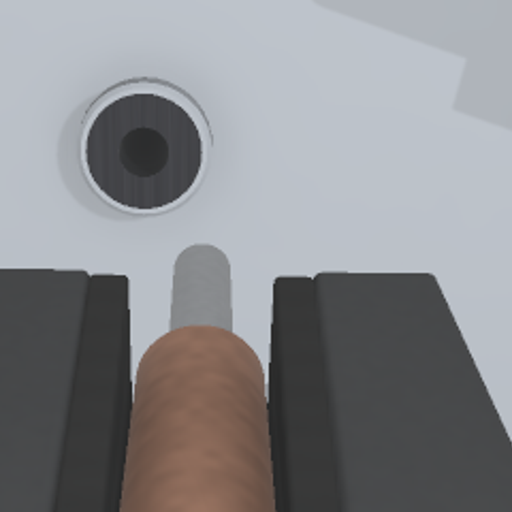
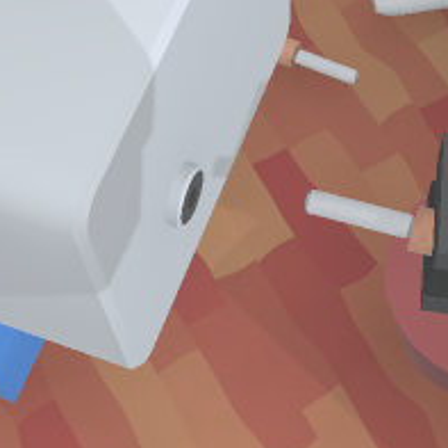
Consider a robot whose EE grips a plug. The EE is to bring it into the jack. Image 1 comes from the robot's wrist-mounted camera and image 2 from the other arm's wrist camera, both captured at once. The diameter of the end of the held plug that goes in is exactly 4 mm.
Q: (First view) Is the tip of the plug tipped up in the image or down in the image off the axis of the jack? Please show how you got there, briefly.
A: Tip at (202, 267)
30 mm back along its center line: (198, 495)
If it were straight, that would be at (199, 463)
The difference has a component of 32.4 px down in the image
At about 18.11 px/mm, that's 32.4 / 18.11 = 1.8 mm
Its tail end leans asin(1.8 / 30) = 3° that way, so its tip points up in the image
Answer: up
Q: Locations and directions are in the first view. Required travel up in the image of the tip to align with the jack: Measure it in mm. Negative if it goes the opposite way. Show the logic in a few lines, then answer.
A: Tip at (202, 267), jack at (143, 152)
Gap along the axis ≈ 19.4 mm
Pushed straight in, it lands at (203, 195)
Its miss has a component of 42.3 px down in the image
Scale that way ≈ 11.65 px/mm
Offset = 42.3 / 11.65 = 3.6 mm
Answer: 3.6
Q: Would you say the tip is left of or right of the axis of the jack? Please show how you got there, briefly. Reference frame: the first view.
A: Tip at (202, 267), jack at (143, 152)
Gap along the axis ≈ 19.4 mm
Pushed straight in, it lands at (203, 195)
Its miss has a component of 59.4 px right
Scale that way ≈ 11.83 px/mm
Offset = 59.4 / 11.83 = 5.0 mm
Answer: right
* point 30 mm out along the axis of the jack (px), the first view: (120, 264)
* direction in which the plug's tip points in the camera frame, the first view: [0.03, -0.46, 0.89]
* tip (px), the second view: (306, 200)
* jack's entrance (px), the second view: (192, 197)
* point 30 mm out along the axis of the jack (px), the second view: (359, 251)
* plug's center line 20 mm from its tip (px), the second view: (425, 230)
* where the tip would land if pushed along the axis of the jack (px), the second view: (197, 165)
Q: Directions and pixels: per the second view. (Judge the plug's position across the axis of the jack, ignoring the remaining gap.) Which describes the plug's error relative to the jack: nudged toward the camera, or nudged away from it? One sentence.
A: It's nudged toward the camera.
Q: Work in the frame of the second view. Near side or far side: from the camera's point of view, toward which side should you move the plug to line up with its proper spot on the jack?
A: Far side
